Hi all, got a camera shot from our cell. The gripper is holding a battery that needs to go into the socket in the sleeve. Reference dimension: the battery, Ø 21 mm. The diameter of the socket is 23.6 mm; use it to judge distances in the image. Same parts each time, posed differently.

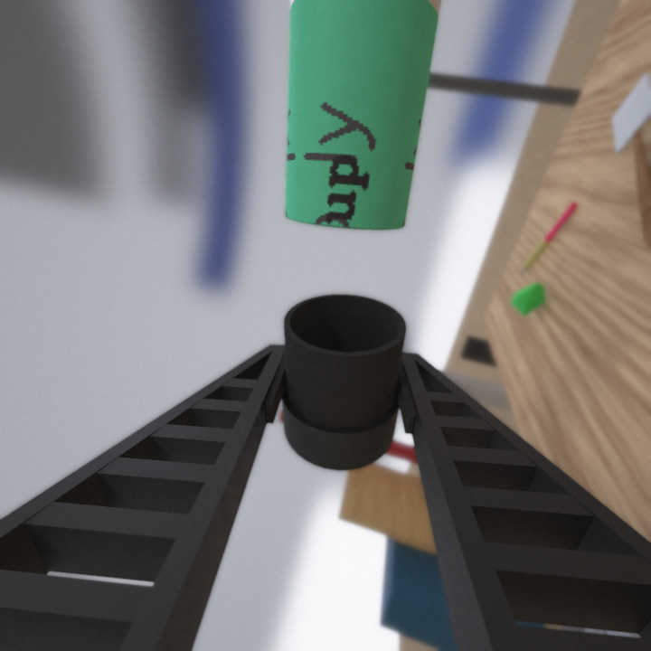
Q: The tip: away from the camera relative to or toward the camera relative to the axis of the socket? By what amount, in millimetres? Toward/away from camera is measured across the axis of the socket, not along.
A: 1.7 mm toward
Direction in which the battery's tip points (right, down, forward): [-0.07, 0.92, 0.39]
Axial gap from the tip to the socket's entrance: 20.9 mm

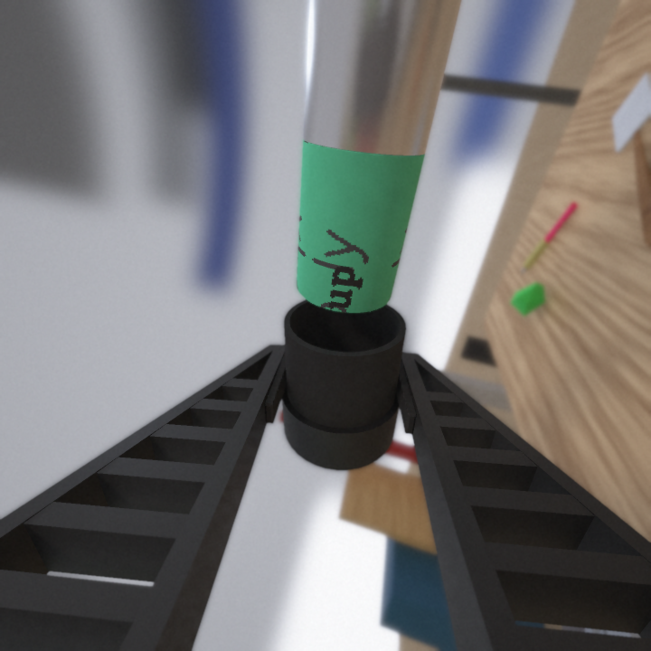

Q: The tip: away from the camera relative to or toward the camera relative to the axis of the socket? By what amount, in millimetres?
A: 4.9 mm away
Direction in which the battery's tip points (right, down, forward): [-0.09, 0.82, 0.57]
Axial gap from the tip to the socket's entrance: 5.2 mm

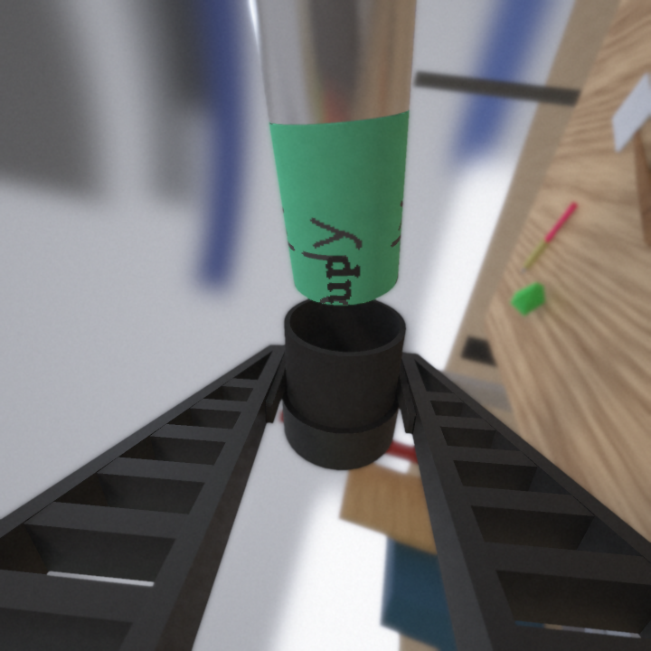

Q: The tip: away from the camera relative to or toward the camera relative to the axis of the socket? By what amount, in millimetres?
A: 0.8 mm away
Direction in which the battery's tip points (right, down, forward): [0.08, 0.79, 0.61]
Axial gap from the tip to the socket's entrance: 9.5 mm

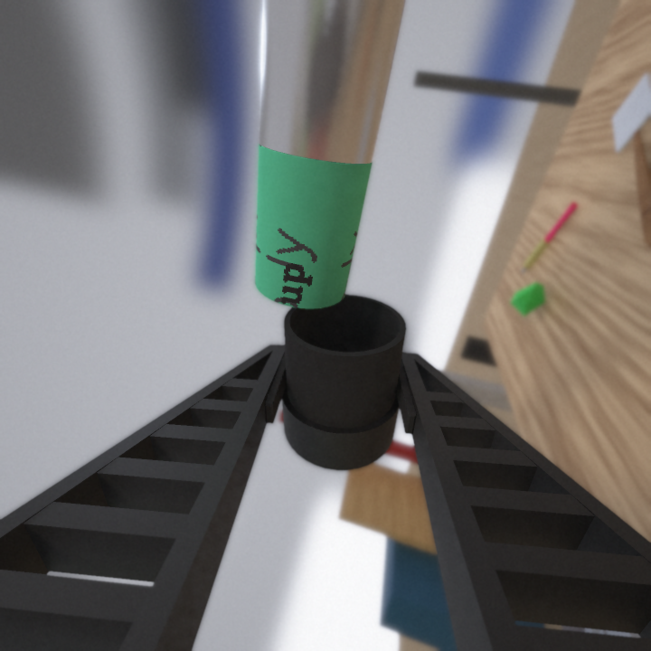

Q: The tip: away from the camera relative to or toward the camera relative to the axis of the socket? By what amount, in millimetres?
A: 8.6 mm away
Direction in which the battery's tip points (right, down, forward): [-0.15, 0.82, 0.56]
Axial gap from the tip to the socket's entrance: 4.0 mm

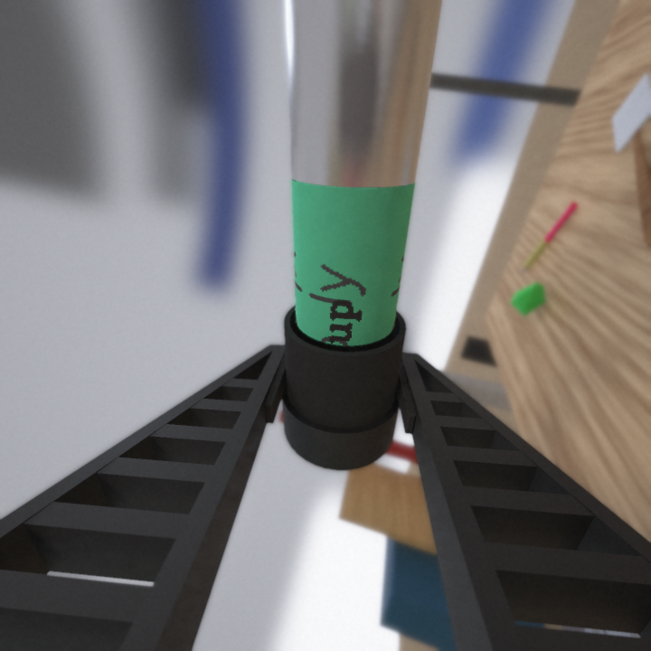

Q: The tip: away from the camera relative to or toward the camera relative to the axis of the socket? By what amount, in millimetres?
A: 0.0 mm
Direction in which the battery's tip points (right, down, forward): [-0.02, 0.86, 0.52]
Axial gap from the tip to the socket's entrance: 0.2 mm

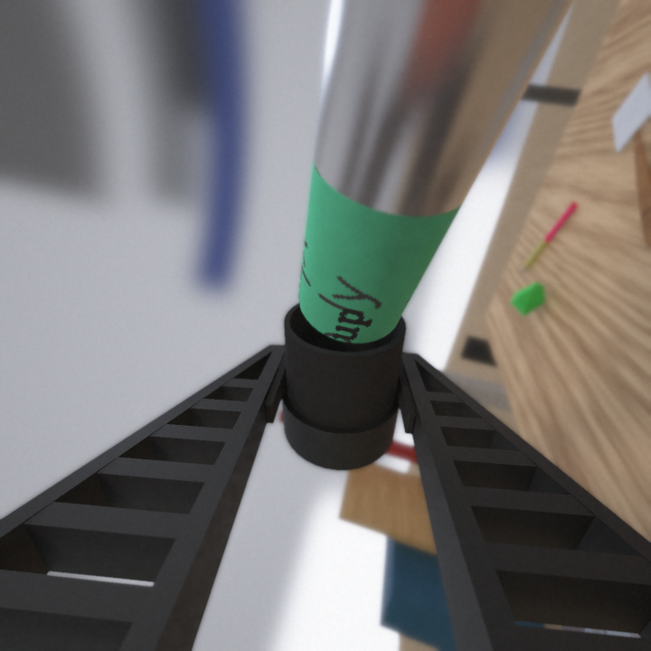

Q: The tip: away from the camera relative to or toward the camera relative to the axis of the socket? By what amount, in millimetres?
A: 1.6 mm toward
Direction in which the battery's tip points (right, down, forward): [-0.14, 0.57, 0.81]
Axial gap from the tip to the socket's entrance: 5.6 mm

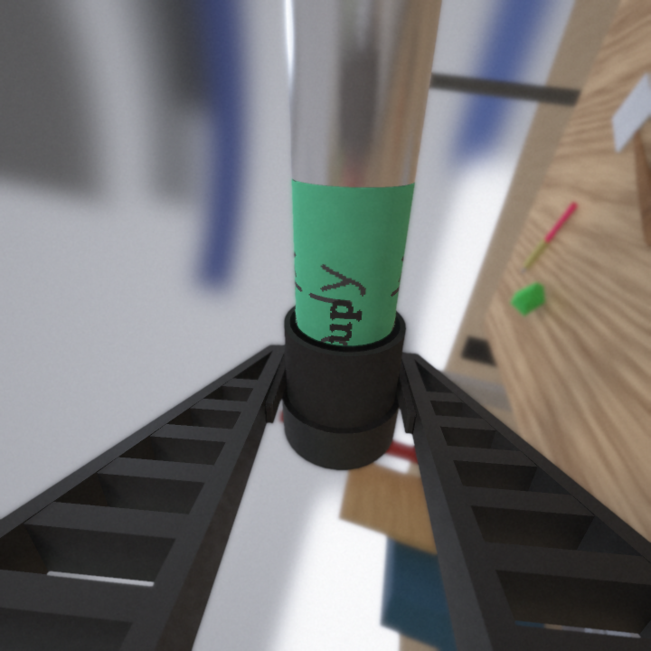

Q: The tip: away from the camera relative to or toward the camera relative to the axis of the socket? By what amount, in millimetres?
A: 0.0 mm
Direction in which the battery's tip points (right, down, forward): [-0.02, 0.86, 0.52]
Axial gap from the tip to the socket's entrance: 0.1 mm

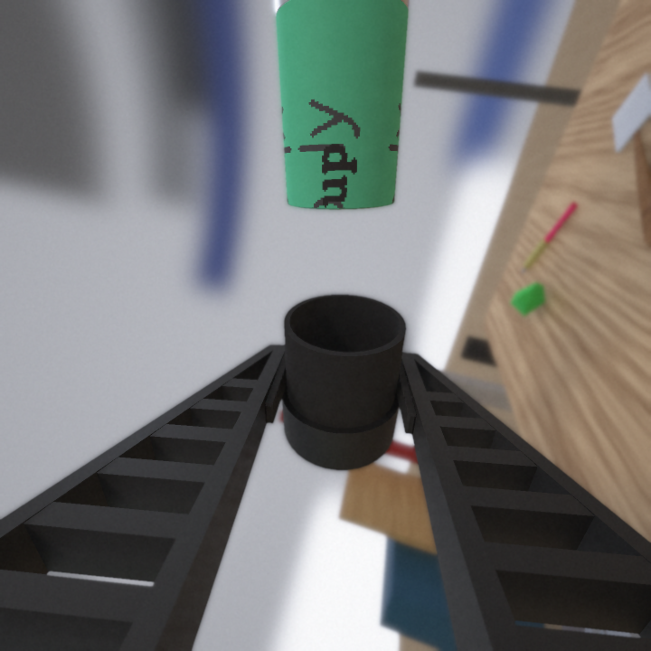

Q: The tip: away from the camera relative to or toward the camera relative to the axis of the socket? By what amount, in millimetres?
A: 6.6 mm away
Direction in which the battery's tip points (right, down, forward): [0.01, 0.90, 0.44]
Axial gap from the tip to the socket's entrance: 22.5 mm
